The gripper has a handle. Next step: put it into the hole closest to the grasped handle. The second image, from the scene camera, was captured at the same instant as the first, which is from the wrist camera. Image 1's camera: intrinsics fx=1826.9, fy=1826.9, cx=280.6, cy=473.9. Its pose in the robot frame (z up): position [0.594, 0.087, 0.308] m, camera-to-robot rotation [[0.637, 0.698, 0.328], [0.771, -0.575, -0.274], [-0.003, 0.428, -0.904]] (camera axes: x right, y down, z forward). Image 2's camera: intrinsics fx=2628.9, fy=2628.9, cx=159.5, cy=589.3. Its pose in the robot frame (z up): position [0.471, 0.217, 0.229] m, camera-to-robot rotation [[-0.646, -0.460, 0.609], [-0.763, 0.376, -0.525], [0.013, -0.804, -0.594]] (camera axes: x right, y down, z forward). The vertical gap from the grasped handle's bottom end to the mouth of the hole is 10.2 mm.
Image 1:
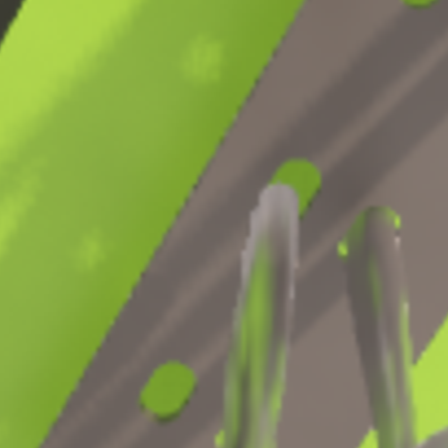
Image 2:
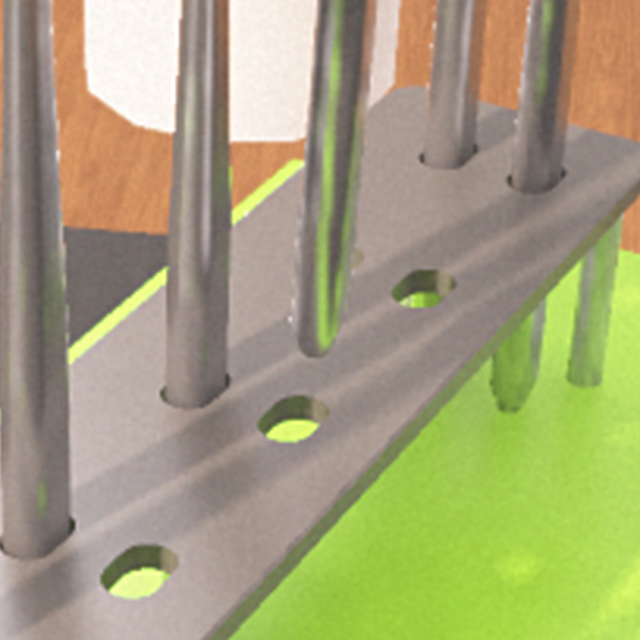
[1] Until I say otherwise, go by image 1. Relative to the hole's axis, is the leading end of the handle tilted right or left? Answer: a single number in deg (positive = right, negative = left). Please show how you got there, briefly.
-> Leading end at x=274, y=207
50 mm back along its center line: x=259, y=339
If it were straight, that would be at x=272, y=348
The difference has a component of 12.3 px left
At about 9.56 px/mm, that's 12.3 / 9.56 = 1.3 mm
Its back end leans asin(1.3 / 50) = 1° that way, so its leading end points right
Answer: 1
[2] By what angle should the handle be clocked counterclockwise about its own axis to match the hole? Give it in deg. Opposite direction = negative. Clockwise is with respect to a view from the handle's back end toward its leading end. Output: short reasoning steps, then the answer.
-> Across its leading end, its midline runs from x=263, y=203 to x=286, y=211
Matched to the hole, that would run from x=264, y=201 to x=285, y=213
So it's rolled about 10° counterclockwise
Answer: -10
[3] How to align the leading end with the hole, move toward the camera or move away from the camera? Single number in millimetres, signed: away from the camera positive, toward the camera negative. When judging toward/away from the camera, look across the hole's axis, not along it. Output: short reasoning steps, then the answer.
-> Image 1: leading end at x=274, y=207, hole at x=291, y=193
Image 2: leading end at x=317, y=345, hole at x=293, y=418
Let g be the gap along the axis, d the offset away from image 1's camera, and s the offset to the right in image 1
s ≈ -2.1 mm
In image 1 it looks 1.8 mm out along the axis: 0.29 g + 0.96 d + 0.01 s = 1.8
In image 2 it looks 8.0 mm out along the axis: 0.84 g + 0.54 d - 0.04 s = 8.0
Solving: g = 10.2 mm, d = -1.2 mm
Answer: 1.2
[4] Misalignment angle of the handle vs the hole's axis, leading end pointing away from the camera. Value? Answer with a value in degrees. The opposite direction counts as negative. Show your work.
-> Leading end at x=274, y=207
50 mm back along its center line: x=259, y=339
If it were straight, that would be at x=272, y=348
The difference has a component of 9.0 px toward the camera
At about 8.93 px/mm, that's 9.0 / 8.93 = 1.0 mm
Its back end leans asin(1.0 / 50) = 1° that way, so its leading end points away from the camera
Answer: 1
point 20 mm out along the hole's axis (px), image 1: x=291, y=239
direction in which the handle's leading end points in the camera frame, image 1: [0.03, -0.41, 0.91]
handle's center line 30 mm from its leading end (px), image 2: x=339, y=97
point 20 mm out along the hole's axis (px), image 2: x=301, y=261
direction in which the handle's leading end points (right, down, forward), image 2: [-0.04, 0.79, 0.61]
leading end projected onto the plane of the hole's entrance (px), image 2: x=312, y=423
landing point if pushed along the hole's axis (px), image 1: x=275, y=185
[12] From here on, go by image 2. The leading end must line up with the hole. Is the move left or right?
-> left
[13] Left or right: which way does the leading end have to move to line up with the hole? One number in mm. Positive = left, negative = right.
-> 2.2
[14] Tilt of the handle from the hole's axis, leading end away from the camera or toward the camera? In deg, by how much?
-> away, 1°
